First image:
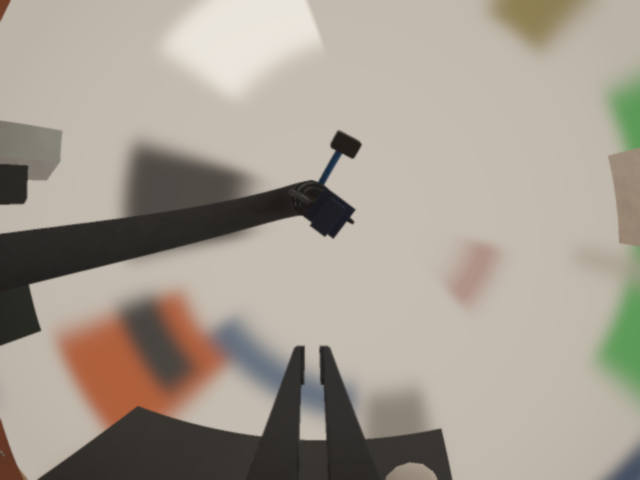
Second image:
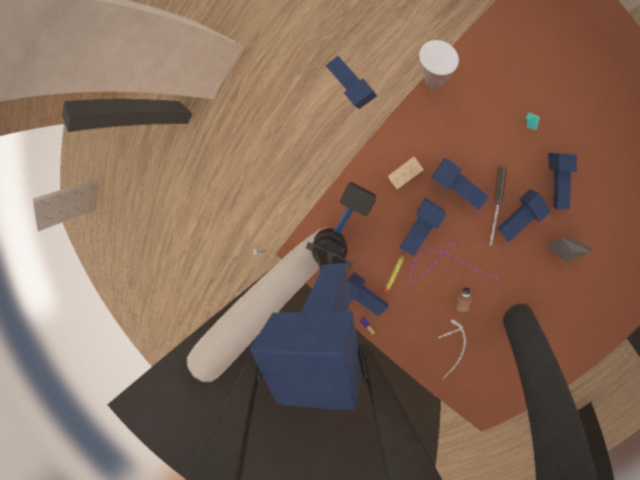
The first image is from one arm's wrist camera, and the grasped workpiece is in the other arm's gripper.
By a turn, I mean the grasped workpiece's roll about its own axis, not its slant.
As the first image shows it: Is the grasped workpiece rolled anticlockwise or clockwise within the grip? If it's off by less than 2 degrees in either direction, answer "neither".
clockwise
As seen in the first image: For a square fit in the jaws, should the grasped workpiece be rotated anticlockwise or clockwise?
anticlockwise
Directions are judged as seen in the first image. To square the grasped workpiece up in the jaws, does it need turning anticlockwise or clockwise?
anticlockwise
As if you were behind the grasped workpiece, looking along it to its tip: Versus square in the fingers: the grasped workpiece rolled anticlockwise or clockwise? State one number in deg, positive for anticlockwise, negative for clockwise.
12
